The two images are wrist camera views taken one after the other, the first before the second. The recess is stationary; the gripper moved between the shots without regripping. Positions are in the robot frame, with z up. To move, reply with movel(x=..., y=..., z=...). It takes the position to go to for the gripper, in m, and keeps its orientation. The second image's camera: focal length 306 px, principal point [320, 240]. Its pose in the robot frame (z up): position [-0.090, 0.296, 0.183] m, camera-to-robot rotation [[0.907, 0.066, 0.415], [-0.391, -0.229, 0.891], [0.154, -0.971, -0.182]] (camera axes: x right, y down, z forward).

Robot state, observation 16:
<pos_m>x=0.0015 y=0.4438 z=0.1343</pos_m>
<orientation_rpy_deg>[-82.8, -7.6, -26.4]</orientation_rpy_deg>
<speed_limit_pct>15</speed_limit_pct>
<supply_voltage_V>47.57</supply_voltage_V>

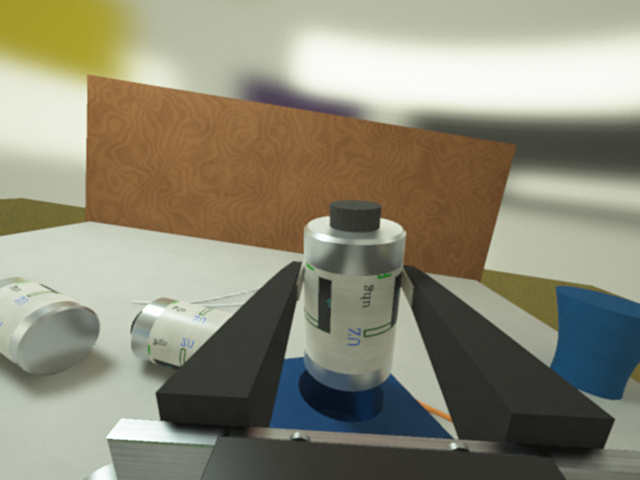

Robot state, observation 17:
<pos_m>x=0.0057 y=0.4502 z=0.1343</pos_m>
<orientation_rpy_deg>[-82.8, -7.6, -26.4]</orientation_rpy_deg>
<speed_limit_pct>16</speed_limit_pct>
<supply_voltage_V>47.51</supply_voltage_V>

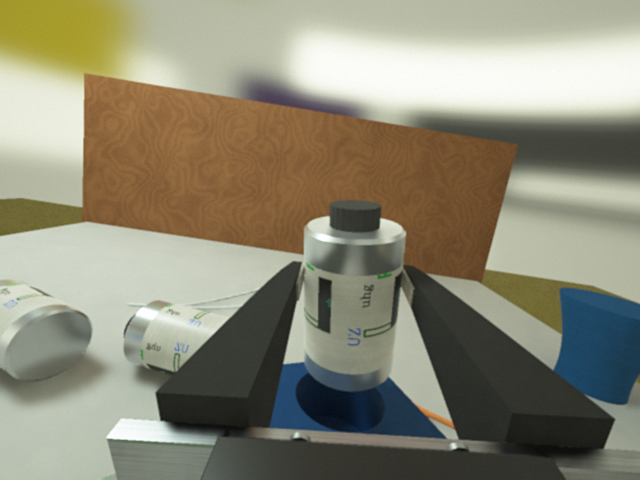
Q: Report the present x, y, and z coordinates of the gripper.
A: x=0.0057 y=0.4502 z=0.1343
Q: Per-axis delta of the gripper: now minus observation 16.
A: x=0.0042 y=0.0064 z=0.0000
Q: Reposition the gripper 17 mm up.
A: movel(x=0.0057, y=0.4502, z=0.1513)
